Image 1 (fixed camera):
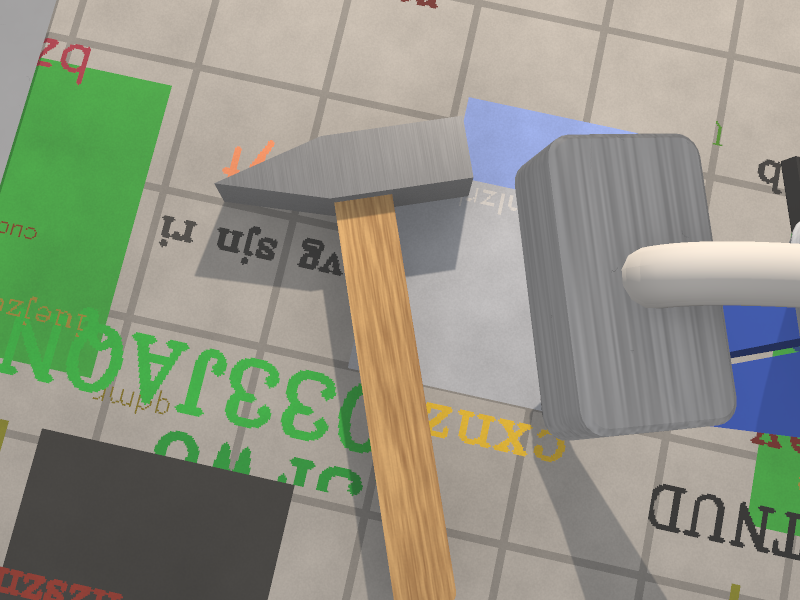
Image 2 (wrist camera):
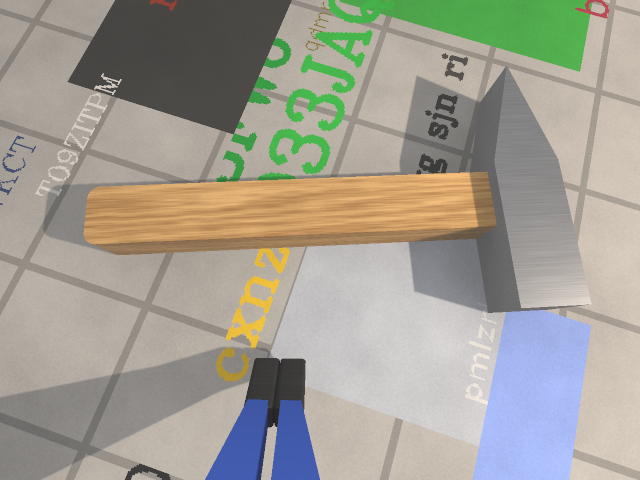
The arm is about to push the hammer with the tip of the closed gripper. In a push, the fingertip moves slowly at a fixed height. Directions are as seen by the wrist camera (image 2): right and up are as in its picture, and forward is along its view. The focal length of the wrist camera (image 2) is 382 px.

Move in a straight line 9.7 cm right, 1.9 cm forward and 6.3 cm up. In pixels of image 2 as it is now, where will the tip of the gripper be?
[518, 200]

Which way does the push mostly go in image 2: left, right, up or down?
right

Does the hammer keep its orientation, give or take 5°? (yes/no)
yes

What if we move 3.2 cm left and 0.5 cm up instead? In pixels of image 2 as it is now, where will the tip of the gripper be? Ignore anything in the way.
[192, 354]

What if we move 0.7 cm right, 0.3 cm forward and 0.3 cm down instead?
[299, 373]

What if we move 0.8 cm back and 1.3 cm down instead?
[277, 413]
